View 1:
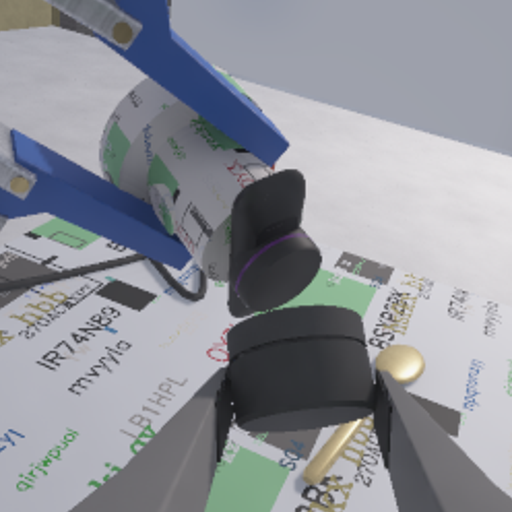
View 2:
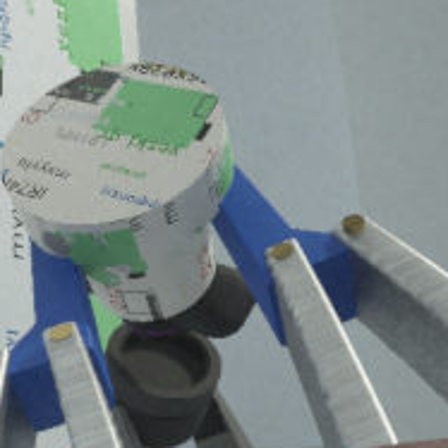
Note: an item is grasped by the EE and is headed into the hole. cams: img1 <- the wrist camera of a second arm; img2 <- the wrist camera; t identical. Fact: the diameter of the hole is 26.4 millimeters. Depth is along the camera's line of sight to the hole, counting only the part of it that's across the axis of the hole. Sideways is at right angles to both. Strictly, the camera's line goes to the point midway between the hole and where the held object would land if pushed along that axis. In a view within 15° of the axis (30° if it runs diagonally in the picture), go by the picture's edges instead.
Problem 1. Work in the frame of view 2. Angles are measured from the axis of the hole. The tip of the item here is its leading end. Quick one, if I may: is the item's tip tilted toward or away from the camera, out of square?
Away
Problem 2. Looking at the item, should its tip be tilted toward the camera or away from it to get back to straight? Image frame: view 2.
toward
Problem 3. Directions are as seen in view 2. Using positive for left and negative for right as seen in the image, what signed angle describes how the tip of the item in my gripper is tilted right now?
-20°
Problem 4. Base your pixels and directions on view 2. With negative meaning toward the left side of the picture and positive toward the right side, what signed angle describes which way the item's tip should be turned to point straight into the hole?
-20°
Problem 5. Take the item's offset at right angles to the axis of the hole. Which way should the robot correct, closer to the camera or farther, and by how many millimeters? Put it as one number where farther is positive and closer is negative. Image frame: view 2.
-2.5 mm
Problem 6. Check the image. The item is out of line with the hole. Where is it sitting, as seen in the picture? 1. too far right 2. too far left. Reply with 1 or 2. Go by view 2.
2
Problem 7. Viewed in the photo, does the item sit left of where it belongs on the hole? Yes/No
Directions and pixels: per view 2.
Yes
